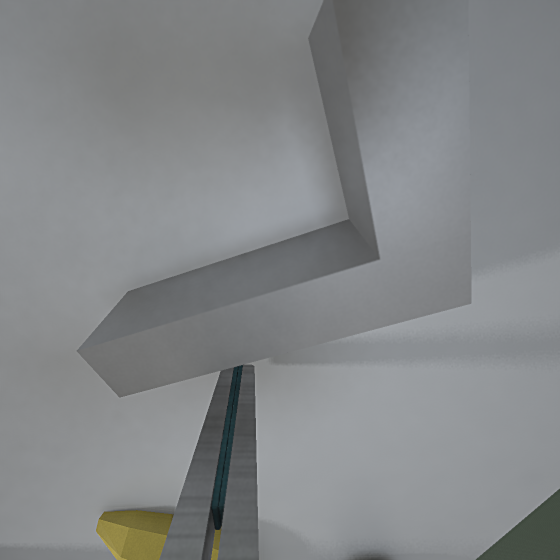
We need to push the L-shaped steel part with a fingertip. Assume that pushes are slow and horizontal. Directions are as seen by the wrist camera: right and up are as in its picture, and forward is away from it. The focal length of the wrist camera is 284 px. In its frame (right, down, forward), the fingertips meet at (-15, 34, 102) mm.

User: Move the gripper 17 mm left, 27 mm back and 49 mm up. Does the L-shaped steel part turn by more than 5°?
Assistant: Yes.

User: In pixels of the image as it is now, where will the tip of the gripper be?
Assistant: (161, 223)

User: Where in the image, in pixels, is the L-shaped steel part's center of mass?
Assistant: (298, 252)

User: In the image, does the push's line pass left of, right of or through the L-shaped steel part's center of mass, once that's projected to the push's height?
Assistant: Left of it

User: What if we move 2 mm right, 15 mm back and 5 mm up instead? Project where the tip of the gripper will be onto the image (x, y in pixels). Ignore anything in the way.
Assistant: (239, 371)

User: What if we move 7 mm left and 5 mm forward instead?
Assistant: (222, 368)
